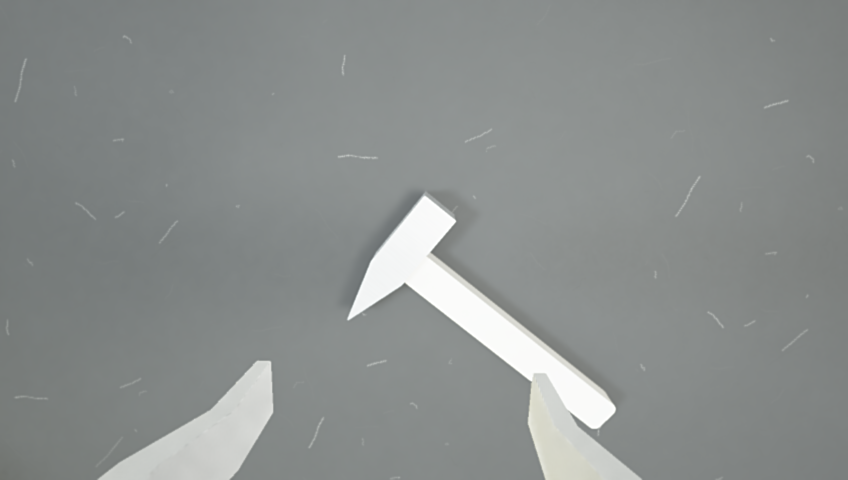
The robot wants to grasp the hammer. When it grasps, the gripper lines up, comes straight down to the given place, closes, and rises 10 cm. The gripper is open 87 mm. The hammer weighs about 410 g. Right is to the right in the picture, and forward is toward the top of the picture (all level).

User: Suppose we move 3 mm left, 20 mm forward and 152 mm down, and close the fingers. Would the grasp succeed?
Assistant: Yes

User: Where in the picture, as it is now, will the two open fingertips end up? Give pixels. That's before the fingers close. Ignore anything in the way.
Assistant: (346, 234) and (481, 239)

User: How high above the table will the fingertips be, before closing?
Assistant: 22 mm

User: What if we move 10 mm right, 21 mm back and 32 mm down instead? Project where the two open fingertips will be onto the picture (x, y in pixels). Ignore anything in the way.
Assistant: (327, 394) and (538, 403)

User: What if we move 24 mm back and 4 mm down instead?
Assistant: (280, 442) and (524, 453)

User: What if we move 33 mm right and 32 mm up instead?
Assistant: (353, 450) and (678, 465)

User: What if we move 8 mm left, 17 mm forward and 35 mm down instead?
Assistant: (279, 302) and (495, 311)

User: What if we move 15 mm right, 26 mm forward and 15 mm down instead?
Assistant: (322, 300) and (567, 309)

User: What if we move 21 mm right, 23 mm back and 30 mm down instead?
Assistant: (353, 400) and (566, 409)

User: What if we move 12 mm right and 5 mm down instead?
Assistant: (309, 381) and (562, 391)

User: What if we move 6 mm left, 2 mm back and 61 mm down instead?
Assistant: (305, 321) and (492, 329)
